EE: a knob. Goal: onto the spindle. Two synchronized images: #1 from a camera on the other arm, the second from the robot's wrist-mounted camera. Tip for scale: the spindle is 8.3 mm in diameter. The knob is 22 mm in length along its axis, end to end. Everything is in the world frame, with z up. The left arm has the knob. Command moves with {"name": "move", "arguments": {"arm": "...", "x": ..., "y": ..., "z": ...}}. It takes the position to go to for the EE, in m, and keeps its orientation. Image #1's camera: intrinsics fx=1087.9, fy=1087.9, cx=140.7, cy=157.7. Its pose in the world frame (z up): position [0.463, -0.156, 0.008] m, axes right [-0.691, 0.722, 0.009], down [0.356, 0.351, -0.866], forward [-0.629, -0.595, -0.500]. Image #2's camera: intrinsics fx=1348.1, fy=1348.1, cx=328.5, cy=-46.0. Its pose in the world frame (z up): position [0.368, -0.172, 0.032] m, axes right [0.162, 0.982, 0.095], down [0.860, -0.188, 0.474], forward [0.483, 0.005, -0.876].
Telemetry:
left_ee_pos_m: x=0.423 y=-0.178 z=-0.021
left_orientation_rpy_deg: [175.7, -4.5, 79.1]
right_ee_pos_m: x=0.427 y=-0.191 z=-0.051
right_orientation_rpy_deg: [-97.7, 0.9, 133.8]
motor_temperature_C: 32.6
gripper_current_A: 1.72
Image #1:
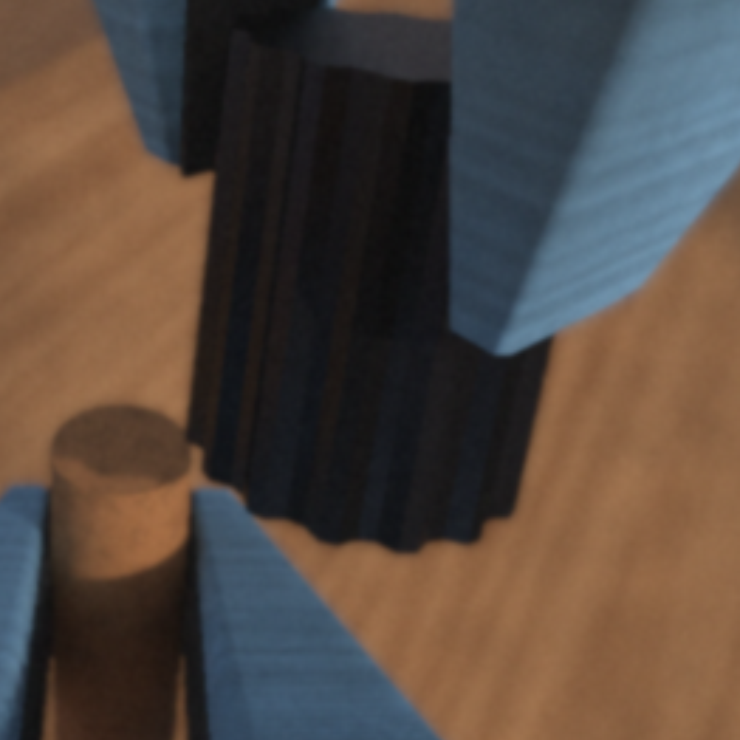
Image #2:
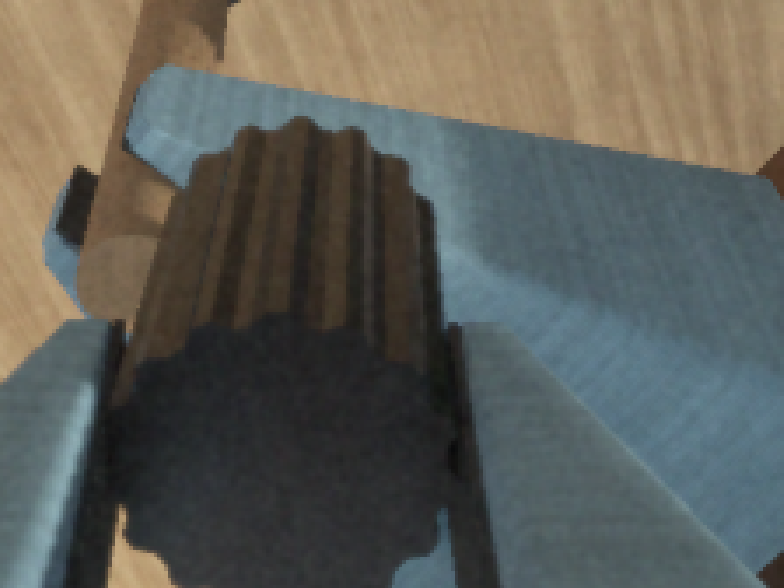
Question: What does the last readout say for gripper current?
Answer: 1.72 A

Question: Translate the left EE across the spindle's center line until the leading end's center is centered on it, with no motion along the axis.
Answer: {"name": "move", "arguments": {"arm": "left", "x": 0.428, "y": -0.190, "z": -0.021}}

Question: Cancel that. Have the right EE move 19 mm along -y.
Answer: {"name": "move", "arguments": {"arm": "right", "x": 0.427, "y": -0.210, "z": -0.051}}
